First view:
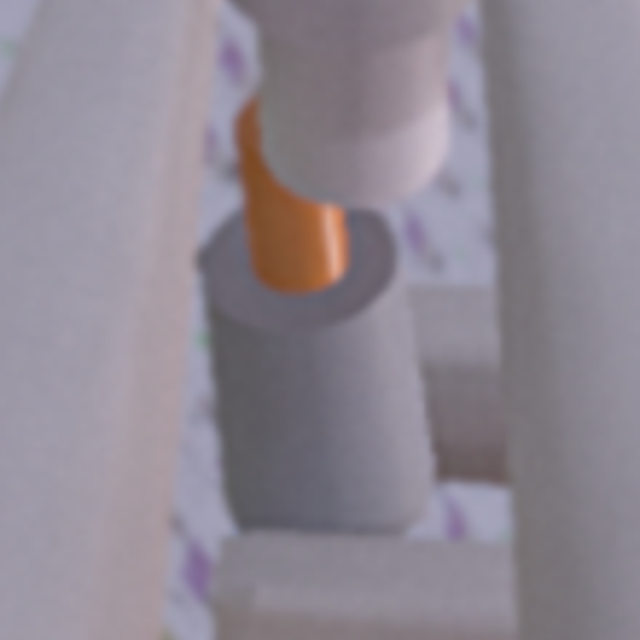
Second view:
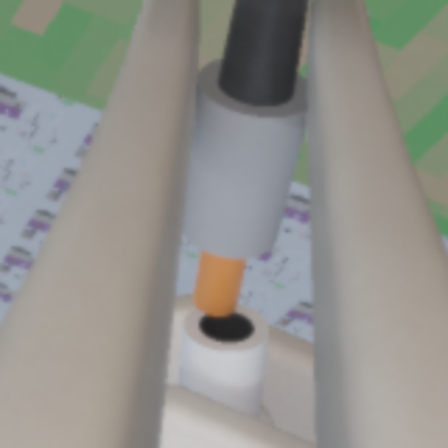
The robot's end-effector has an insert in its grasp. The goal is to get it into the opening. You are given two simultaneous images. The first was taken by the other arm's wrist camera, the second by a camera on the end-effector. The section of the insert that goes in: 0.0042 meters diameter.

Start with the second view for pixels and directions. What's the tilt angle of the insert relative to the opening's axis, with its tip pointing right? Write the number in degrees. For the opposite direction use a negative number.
-5

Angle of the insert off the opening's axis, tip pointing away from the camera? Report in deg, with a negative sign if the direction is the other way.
+4

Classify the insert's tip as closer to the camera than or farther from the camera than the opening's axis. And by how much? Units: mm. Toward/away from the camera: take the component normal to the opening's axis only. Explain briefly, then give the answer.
The second view: tip at (215, 302), opening at (226, 326)
The first view: tip at (280, 119), opening at (354, 138)
Let g be the gap along the axis, d the offset away from the second view's camera, and s the offset to the right in the second view
s ≈ -1.2 mm
In the second view it looks 2.0 mm out along the axis: 0.83 g + 0.56 d = 2.0
In the first view it looks -3.0 mm across the axis (right is positive): -1.0 d - 0.06 s = -3.0
Solving: g = 0.3 mm, d = 3.1 mm
Answer: farther, 3.1 mm

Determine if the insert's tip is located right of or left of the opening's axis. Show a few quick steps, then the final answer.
Tip at (215, 302), opening at (226, 326)
Gap along the axis ≈ 0.4 mm
Pushed straight in, it lands at (214, 305)
Its miss has a component of 13.6 px left
Scale that way ≈ 11.22 px/mm
Offset = 13.6 / 11.22 = 1.2 mm
Answer: left
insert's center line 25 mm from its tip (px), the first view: (332, 513)
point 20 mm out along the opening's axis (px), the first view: (359, 432)
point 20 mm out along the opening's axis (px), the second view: (245, 125)
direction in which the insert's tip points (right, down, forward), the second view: [-0.14, 0.85, 0.51]
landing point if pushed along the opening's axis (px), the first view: (280, 113)
